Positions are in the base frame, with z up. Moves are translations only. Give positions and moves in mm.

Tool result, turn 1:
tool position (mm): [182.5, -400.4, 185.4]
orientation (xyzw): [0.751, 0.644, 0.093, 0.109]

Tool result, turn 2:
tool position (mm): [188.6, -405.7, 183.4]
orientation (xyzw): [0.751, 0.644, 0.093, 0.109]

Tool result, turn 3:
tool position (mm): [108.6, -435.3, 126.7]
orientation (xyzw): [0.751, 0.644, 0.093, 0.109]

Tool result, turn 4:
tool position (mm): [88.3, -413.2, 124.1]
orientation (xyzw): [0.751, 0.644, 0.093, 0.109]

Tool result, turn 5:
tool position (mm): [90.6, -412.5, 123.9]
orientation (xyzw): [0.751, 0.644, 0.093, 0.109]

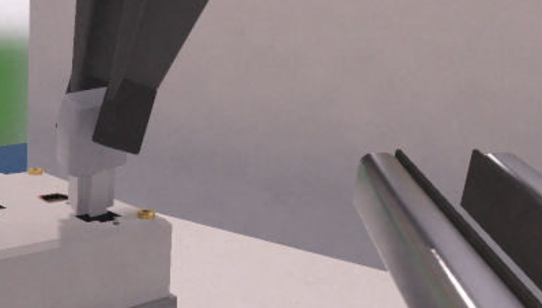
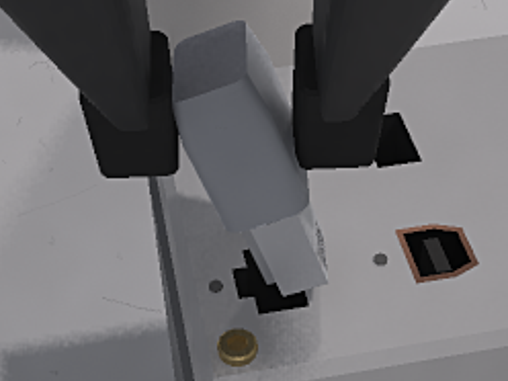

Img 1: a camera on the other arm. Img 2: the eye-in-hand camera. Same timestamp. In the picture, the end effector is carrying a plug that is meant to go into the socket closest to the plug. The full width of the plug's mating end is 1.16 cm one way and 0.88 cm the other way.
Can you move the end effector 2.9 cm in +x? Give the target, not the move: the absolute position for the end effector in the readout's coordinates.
[119.6, -412.5, 123.9]
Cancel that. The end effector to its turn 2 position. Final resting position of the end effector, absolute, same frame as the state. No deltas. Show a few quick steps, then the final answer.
Now at [90.6, -412.5, 123.9]
Move by [98.0, 6.8, 59.5]
x: 90.6 + 98.0 = 188.6
y: -412.5 + 6.8 = -405.7
z: 123.9 + 59.5 = 183.4
Answer: [188.6, -405.7, 183.4]
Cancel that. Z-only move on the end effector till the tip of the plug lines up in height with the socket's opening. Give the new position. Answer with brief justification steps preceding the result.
Now at [90.6, -412.5, 123.9]
Move by [0.0, 0.0, -2.2]
x: 90.6 + 0.0 = 90.6
y: -412.5 + 0.0 = -412.5
z: 123.9 - 2.2 = 121.7
Answer: [90.6, -412.5, 121.7]
